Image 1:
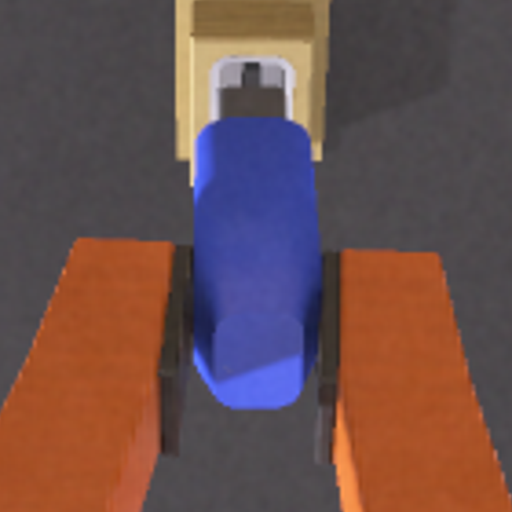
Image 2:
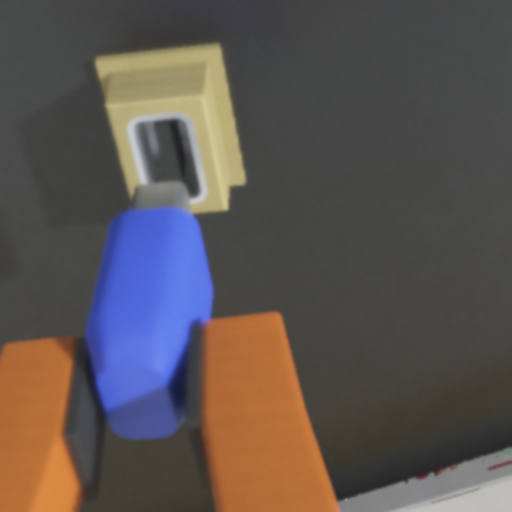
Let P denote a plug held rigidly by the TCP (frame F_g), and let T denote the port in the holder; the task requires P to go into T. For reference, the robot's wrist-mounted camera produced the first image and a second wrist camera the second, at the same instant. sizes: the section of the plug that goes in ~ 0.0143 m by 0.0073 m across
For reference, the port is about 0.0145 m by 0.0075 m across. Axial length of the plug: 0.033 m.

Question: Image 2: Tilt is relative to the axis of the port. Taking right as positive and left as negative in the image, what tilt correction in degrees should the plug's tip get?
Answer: -2°
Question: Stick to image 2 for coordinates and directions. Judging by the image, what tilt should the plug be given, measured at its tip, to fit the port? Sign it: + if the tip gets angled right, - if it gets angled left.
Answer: -2°
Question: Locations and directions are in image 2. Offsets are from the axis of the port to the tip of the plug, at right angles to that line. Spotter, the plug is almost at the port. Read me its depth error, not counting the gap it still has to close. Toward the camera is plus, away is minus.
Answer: -3.4 mm
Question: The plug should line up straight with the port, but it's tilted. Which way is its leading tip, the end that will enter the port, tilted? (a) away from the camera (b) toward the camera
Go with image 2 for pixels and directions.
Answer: a
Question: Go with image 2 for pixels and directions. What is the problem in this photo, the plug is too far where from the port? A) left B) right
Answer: B
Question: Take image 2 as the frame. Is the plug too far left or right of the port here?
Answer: right
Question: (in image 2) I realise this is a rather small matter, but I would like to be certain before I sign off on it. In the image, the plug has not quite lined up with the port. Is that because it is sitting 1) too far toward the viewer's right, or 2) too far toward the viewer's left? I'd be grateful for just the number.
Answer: 1
